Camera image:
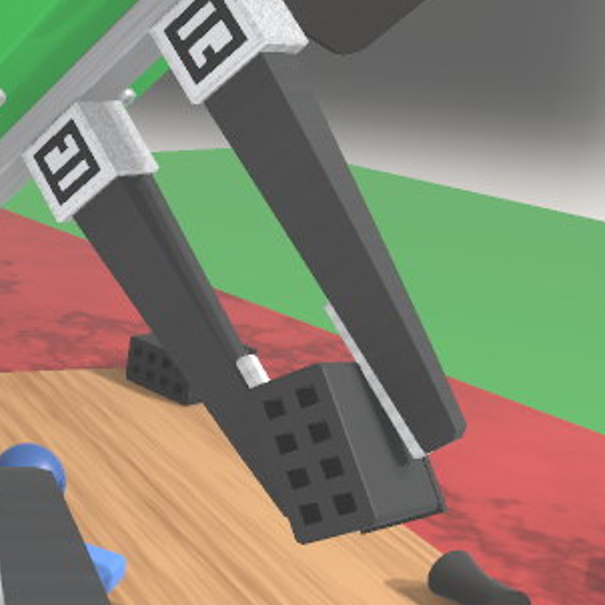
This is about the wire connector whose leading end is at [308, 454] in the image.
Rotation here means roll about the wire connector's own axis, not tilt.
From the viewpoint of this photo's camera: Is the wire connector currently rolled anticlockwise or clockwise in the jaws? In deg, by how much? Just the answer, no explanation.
clockwise, 8.5 degrees
